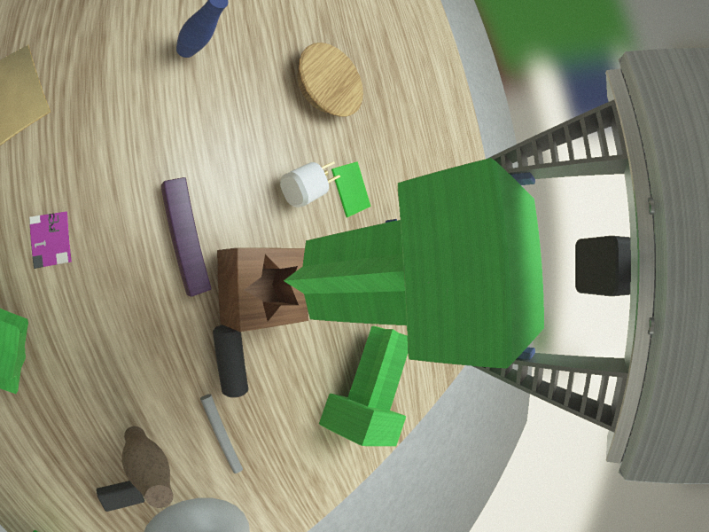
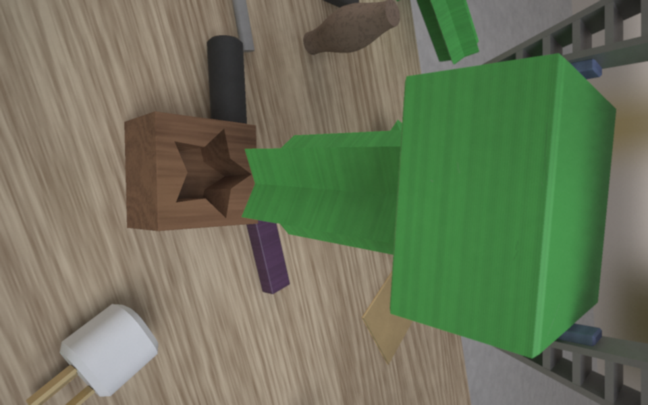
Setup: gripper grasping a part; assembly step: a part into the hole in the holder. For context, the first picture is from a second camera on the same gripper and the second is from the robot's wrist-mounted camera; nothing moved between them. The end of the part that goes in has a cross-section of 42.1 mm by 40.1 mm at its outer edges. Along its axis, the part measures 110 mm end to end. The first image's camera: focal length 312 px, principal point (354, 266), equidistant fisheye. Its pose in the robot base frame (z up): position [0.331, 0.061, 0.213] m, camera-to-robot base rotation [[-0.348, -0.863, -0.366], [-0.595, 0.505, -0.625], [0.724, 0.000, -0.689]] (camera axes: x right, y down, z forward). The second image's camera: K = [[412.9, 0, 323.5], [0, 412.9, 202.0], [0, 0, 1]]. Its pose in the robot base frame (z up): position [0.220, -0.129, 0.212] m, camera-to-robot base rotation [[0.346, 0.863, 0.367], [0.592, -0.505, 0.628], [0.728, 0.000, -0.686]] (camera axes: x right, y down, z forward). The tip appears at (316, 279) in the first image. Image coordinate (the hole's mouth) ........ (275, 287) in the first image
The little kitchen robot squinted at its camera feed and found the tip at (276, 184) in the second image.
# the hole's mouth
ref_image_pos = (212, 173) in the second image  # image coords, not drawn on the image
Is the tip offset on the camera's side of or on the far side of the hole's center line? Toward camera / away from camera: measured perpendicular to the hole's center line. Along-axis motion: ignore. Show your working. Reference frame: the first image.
The first image: tip at (316, 279), hole at (275, 287)
The second image: tip at (276, 184), hole at (212, 173)
Let g be the gap along the axis, d the offset away from the first image's camera, and s the offset downward in the first image
s ≈ -6.6 mm
In the first image it looks 21.8 mm out along the axis: 0.53 g + 0.85 d + 0.03 s = 21.8
In the second image it looks 25.2 mm out along the axis: 0.53 g - 0.83 d + 0.19 s = 25.2
Solving: g = 45.8 mm, d = -2.7 mm
Answer: Camera's side

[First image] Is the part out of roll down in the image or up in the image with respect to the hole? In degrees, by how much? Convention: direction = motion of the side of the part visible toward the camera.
1° up

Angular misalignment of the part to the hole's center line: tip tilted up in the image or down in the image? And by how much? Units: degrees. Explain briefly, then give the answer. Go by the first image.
Tip at (316, 279)
50 mm back along its center line: (389, 274)
If it were straight, that would be at (389, 283)
The difference has a component of 9.0 px up in the image
At about 2.3 px/mm, that's 9.0 / 2.3 = 3.9 mm
Its rear end leans asin(3.9 / 50) = 4° that way, so its tip points down in the image
Answer: 4° down

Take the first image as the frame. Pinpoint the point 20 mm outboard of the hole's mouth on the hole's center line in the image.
(292, 289)

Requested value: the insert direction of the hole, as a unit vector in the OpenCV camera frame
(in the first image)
[-0.72, 0.00, 0.69]

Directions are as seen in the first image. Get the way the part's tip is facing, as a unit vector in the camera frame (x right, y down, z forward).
[-0.72, 0.08, 0.69]

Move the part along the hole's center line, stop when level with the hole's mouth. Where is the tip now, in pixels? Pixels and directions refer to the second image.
(216, 187)

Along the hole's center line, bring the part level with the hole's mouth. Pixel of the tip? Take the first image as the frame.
(272, 277)

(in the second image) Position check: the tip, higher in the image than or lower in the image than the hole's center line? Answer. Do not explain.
Lower
